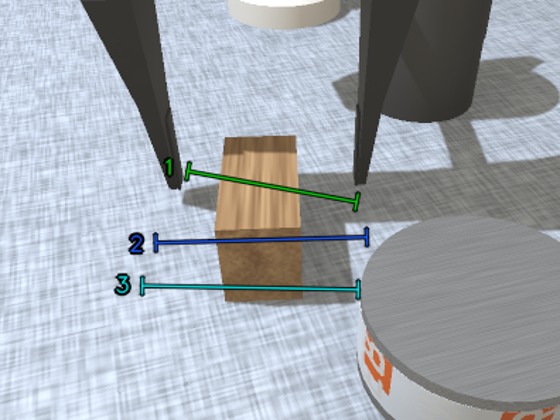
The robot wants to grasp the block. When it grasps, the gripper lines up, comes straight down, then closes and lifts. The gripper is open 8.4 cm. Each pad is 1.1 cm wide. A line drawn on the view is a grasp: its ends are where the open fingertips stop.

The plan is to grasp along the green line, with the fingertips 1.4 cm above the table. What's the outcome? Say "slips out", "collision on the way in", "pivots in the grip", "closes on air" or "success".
success
